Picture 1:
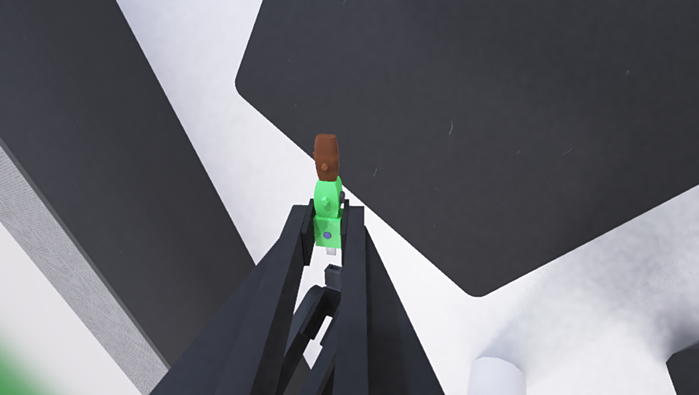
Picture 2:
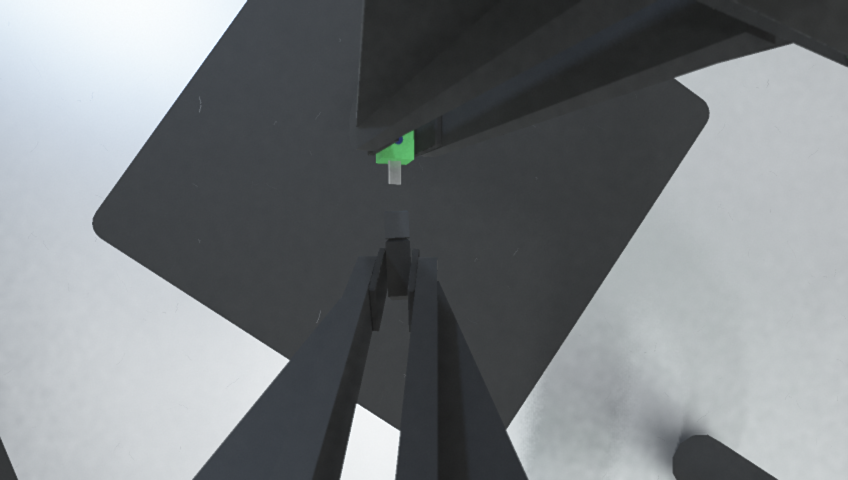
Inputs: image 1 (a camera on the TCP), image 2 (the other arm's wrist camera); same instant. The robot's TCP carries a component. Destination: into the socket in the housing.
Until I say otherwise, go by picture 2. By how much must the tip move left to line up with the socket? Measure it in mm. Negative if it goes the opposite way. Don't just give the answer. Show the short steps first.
Tip at (394, 184), socket at (396, 212)
Gap along the axis ≈ 7.3 mm
Pushed straight in, it lands at (396, 210)
Its miss has a component of 0.1 px right
Scale that way ≈ 3.66 px/mm
Offset = 0.1 / 3.66 = 0.0 mm
Answer: 0.0

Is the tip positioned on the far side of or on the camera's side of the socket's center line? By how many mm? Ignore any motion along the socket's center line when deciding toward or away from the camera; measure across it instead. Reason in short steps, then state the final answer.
Picture 2: tip at (394, 184), socket at (396, 212)
Picture 1: tip at (331, 254), socket at (334, 267)
Let g be the gap along the axis, d the offset away from picture 2's camera, and s the offset to the right in picture 2
s ≈ 0.0 mm
In picture 2 it looks 7.5 mm out along the axis: 0.99 g - 0.15 d = 7.5
In picture 1 it looks 4.8 mm out along the axis: 0.8 g + 0.53 d - 0.29 s = 4.8
Solving: g = 7.3 mm, d = -1.9 mm
Answer: camera's side, 1.9 mm

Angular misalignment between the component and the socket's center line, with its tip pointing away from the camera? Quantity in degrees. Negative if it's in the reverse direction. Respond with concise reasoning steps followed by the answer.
Tip at (394, 184)
10 mm back along its center line: (394, 147)
If it were straight, that would be at (392, 148)
The difference has a component of 1.0 px towards the camera
At about 1.14 px/mm, that's 1.0 / 1.14 = 0.9 mm
Its tail end leans asin(0.9 / 10) = 5° that way, so its tip points away from the camera
Answer: 5

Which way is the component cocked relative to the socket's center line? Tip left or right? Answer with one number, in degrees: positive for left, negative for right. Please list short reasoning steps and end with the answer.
Tip at (394, 184)
10 mm back along its center line: (394, 147)
If it were straight, that would be at (392, 148)
The difference has a component of 1.7 px right
At about 3.66 px/mm, that's 1.7 / 3.66 = 0.5 mm
Its tail end leans asin(0.5 / 10) = 3° that way, so its tip points left
Answer: 3
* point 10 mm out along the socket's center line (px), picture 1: (333, 245)
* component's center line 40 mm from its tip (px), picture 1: (326, 148)
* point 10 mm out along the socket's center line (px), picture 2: (394, 176)
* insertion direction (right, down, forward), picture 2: [0.06, 1.00, -0.08]
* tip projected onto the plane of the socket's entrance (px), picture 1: (332, 270)

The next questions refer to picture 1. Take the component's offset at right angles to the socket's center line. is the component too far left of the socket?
yes

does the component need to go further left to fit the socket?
no
